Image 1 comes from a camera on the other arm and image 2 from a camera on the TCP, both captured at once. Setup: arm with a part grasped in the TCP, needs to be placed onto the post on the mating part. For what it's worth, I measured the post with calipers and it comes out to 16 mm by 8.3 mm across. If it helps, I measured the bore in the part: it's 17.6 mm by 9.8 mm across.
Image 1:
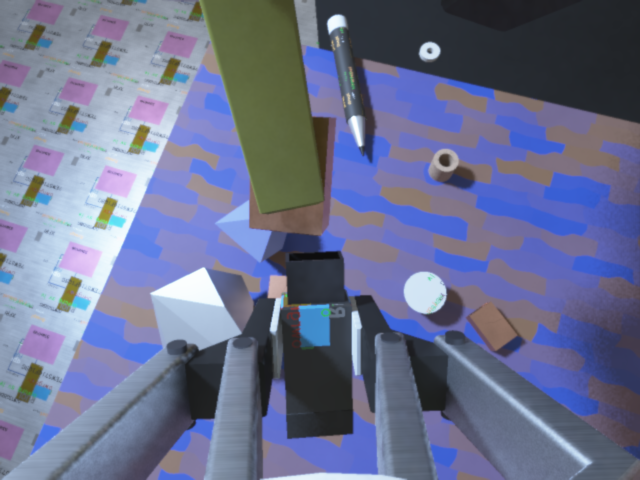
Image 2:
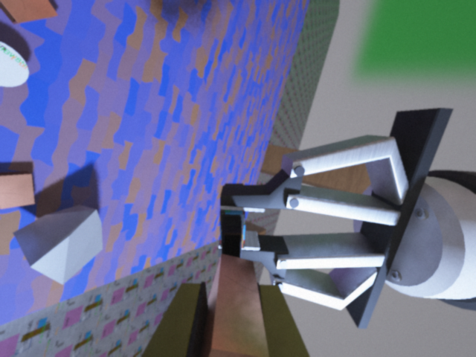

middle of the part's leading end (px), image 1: (290, 227)
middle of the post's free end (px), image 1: (314, 256)
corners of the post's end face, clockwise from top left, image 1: (285, 253), (340, 250), (344, 259), (285, 262)
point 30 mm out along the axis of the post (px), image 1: (310, 147)
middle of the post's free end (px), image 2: (231, 249)
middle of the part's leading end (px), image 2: (230, 279)
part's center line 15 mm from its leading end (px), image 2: (229, 318)
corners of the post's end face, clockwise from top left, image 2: (221, 232), (242, 232), (241, 265), (221, 265)
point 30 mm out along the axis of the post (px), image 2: (228, 331)
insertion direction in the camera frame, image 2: [0.00, -0.29, 0.96]
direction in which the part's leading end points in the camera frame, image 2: [-0.03, -0.21, 0.98]
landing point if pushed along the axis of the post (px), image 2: (231, 262)
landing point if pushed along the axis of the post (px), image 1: (291, 257)
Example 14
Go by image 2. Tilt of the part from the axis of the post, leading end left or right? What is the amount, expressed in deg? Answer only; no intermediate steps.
1° left
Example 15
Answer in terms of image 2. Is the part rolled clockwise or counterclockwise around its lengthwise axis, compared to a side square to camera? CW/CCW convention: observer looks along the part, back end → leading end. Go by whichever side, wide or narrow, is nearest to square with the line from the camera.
clockwise
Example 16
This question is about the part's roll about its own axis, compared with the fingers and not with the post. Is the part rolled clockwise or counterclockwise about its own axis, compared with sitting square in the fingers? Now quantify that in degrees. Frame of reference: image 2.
14° clockwise
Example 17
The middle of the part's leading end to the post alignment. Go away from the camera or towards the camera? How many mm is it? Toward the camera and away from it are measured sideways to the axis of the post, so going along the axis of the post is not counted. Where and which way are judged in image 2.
6.3 mm towards
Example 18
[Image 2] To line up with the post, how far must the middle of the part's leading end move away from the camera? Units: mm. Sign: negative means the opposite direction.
-6.3
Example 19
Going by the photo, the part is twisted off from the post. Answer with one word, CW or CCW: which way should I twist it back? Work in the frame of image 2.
CCW
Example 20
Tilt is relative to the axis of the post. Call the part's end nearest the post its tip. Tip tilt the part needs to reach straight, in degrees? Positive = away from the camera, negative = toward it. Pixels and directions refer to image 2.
-5°
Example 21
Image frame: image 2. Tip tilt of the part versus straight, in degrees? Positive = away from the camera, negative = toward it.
+5°
